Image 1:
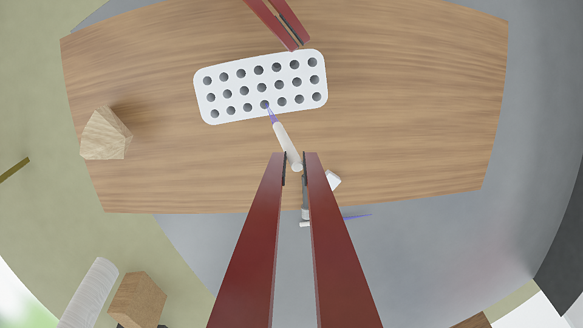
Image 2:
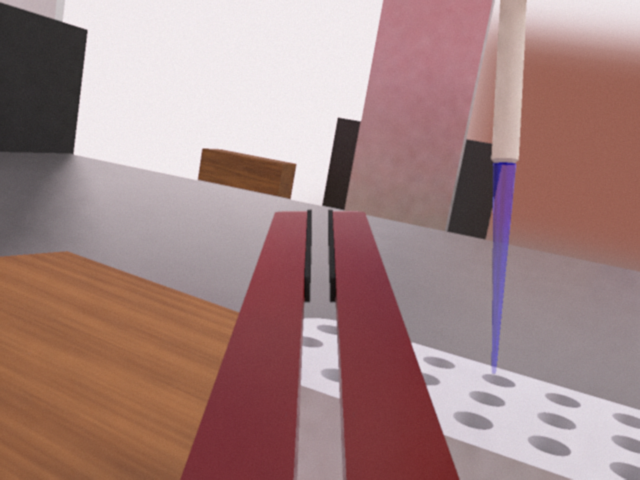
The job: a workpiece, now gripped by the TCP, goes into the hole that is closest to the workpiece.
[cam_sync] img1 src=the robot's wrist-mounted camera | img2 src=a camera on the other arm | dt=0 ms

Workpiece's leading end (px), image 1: [265, 103]
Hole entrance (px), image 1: [264, 104]
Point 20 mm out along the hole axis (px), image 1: [263, 109]
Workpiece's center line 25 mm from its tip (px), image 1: [270, 112]
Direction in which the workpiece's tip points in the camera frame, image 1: [-0.25, -0.50, 0.83]
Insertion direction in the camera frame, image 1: [-0.06, -0.43, 0.90]
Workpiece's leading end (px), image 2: [493, 373]
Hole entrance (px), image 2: [498, 380]
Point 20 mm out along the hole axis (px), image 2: [516, 304]
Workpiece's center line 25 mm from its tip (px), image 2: [499, 273]
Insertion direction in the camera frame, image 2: [-0.17, 0.97, 0.16]
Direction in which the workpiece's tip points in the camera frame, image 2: [-0.06, 1.00, -0.02]
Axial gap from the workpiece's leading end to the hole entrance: 1.8 mm
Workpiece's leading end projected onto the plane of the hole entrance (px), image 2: [492, 380]
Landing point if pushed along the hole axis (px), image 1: [266, 103]

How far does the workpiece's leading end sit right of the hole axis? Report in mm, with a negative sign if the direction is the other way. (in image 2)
-1.5

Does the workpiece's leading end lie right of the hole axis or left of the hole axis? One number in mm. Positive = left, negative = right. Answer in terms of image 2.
1.5

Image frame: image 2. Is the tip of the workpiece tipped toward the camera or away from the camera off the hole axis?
Toward

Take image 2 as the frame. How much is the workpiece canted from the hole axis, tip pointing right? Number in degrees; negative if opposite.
9

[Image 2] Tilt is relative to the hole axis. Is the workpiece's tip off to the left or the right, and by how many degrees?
The right, 9°
